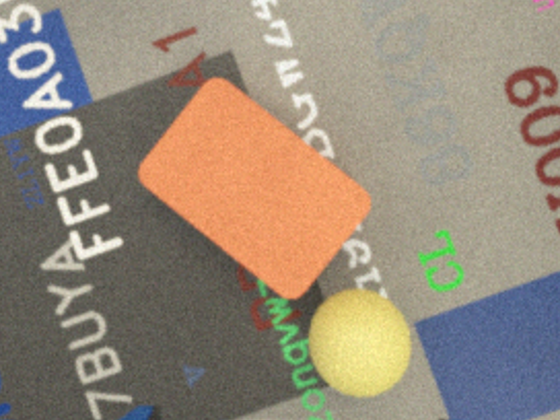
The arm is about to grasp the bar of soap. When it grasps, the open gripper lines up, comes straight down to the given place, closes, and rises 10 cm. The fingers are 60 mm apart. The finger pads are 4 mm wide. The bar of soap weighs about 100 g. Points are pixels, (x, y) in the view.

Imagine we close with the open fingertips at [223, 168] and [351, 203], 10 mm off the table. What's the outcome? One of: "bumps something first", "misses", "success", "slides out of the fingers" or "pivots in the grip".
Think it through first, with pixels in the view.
Way in: a finger hits the bar of soap at [357, 204].
Answer: bumps something first
